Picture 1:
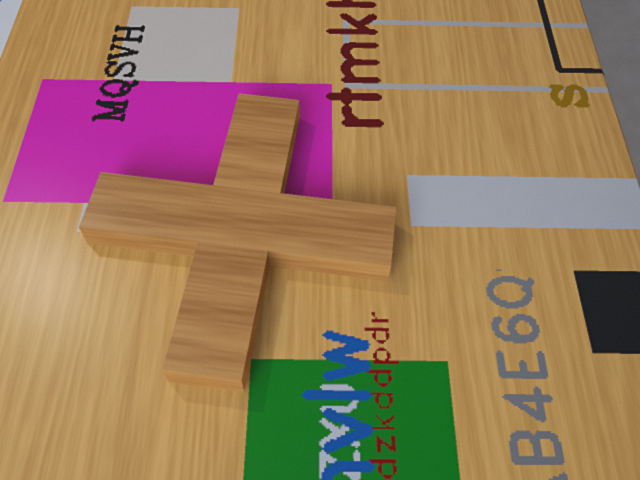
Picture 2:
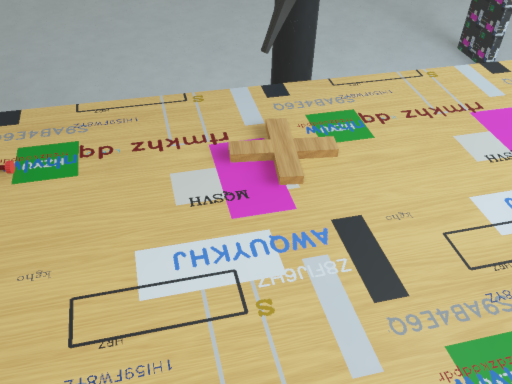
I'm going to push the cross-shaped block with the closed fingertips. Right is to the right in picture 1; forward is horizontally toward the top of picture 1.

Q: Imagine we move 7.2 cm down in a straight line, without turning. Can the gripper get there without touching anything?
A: No.
